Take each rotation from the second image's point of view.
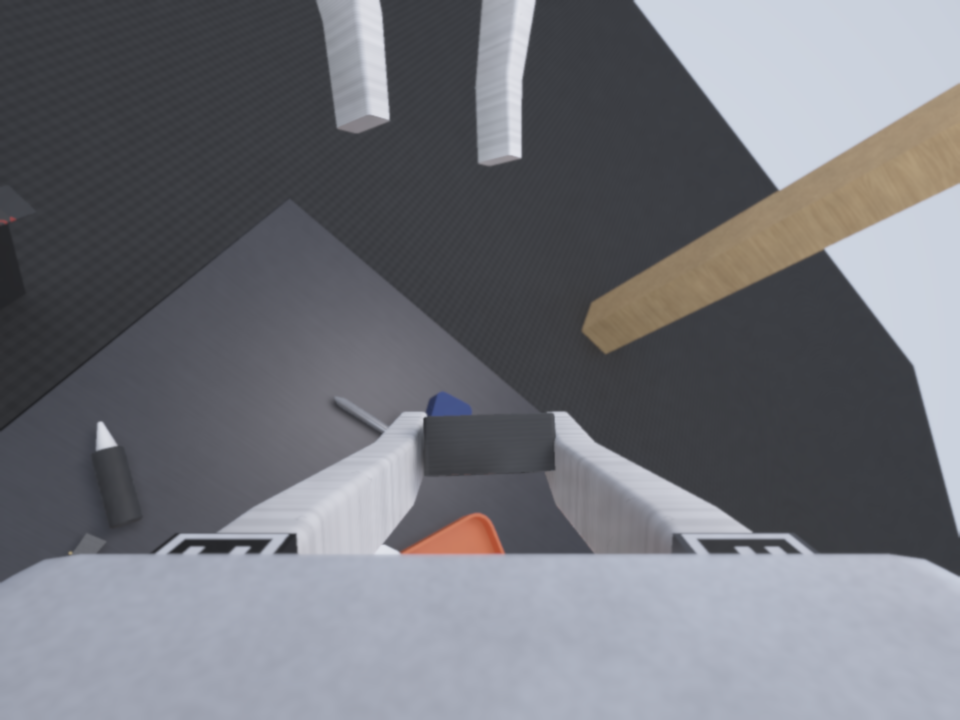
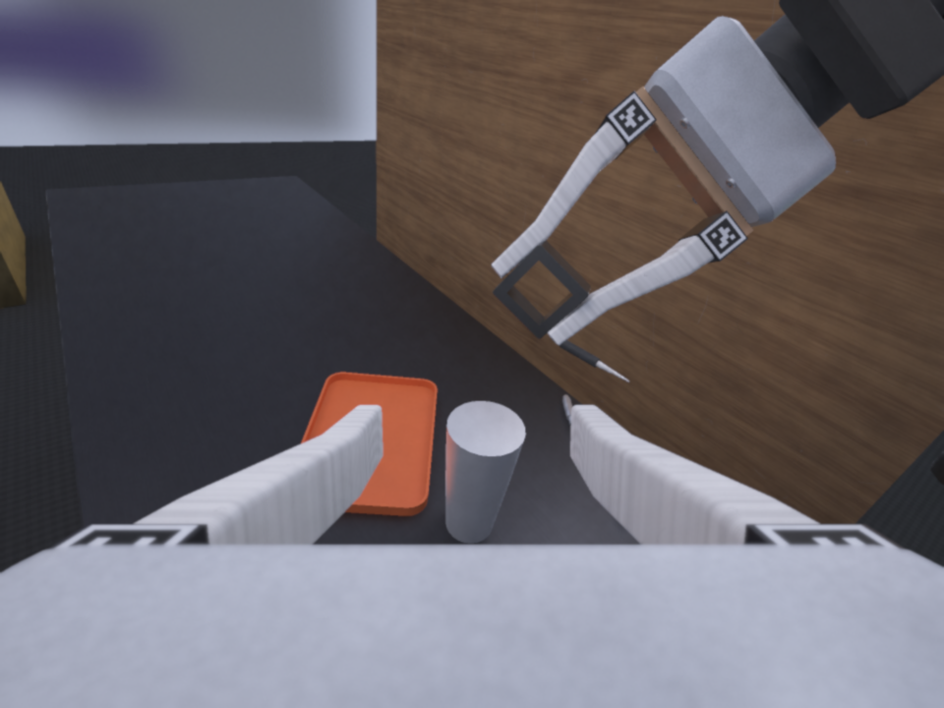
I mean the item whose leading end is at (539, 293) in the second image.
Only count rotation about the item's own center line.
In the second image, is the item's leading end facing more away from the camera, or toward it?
toward

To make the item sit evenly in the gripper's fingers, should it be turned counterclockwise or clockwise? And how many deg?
clockwise, 4.6°
